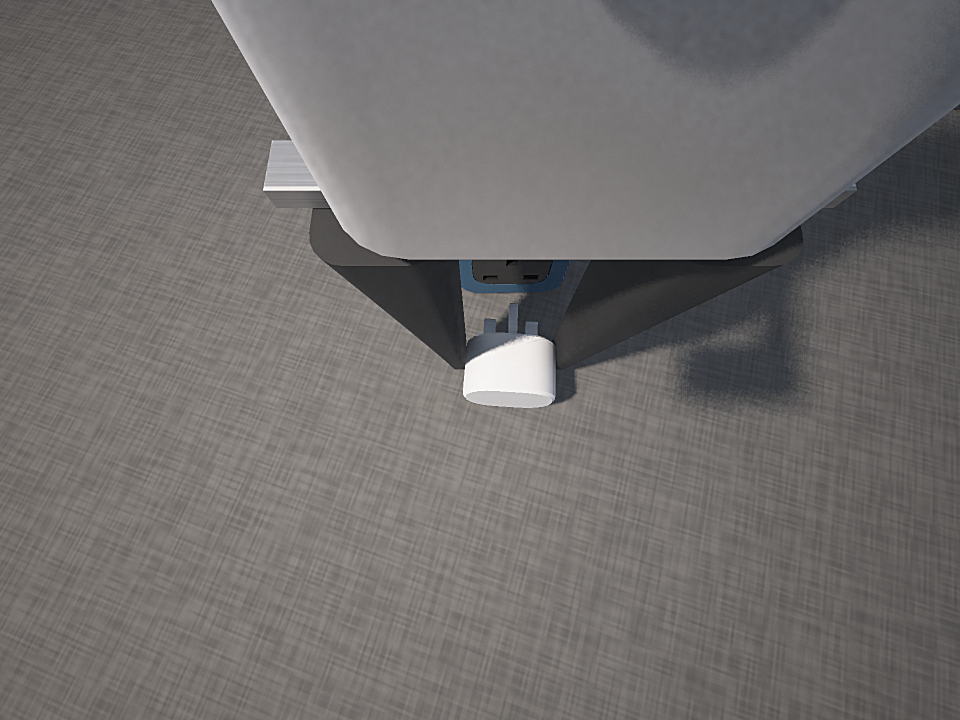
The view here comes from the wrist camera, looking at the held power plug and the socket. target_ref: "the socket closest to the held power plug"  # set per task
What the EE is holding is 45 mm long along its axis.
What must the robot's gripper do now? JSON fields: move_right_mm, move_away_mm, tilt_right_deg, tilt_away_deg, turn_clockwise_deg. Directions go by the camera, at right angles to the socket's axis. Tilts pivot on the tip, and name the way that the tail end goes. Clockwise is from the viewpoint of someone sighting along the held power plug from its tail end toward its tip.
{"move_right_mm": 0.1, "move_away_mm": -2.1, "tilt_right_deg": 4, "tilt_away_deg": 4, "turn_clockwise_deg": -2}
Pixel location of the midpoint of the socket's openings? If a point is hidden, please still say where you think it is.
(511, 269)
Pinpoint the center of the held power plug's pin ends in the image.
(512, 313)
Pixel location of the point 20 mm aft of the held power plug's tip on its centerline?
(510, 349)
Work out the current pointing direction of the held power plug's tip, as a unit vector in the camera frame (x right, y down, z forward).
[0.07, -0.94, 0.33]
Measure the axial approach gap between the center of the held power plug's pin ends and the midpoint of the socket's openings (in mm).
24 mm
